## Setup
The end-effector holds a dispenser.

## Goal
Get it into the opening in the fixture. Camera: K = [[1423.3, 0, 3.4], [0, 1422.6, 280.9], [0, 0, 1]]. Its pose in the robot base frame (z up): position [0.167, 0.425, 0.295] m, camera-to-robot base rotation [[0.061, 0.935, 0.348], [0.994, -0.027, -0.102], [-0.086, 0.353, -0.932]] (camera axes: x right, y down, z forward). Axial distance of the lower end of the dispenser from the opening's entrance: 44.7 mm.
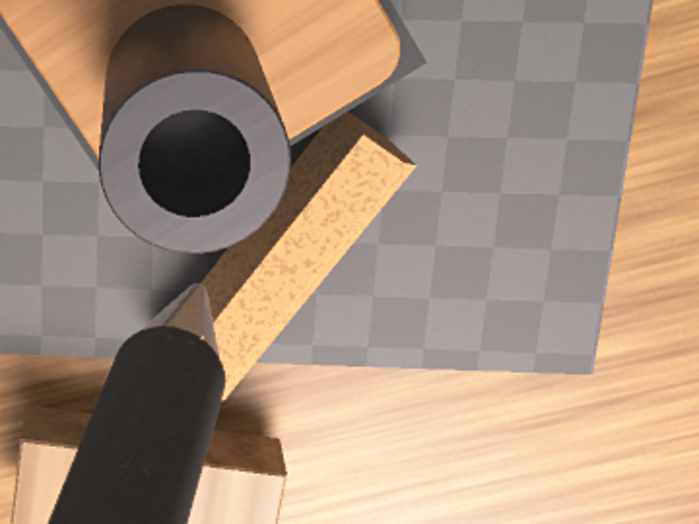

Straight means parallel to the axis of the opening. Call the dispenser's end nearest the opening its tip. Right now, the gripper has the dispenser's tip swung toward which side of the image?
Right
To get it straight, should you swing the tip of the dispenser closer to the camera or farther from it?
farther
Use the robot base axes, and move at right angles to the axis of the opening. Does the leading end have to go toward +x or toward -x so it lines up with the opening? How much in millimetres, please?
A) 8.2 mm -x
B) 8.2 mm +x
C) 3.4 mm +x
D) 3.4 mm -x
D
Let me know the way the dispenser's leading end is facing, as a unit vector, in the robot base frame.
[-0.14, 0.21, -0.97]
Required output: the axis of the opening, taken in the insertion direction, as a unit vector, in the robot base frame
[0.00, 0.00, -1.00]
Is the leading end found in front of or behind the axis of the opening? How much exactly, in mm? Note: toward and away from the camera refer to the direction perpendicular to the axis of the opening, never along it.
Behind, 3.2 mm
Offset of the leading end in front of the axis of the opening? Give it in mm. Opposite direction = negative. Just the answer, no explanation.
-3.2
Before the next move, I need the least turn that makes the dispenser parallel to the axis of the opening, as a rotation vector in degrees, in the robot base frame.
[-12, -8, 0]
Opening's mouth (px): (194, 164)
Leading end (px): (197, 291)
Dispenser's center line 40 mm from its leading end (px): (130, 488)
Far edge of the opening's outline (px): (200, 216)
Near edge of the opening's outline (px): (187, 110)
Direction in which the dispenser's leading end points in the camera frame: [0.28, -0.48, 0.83]
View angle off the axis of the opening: 16 deg
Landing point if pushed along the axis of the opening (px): (185, 185)
